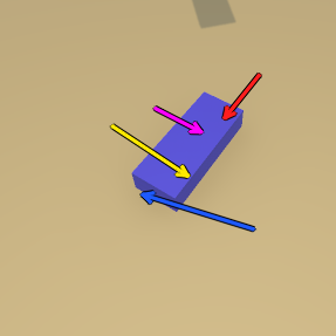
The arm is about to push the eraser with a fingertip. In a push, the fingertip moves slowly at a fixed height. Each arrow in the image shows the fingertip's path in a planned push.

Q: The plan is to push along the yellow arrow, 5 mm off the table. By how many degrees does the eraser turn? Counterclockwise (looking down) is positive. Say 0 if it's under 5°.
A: 37
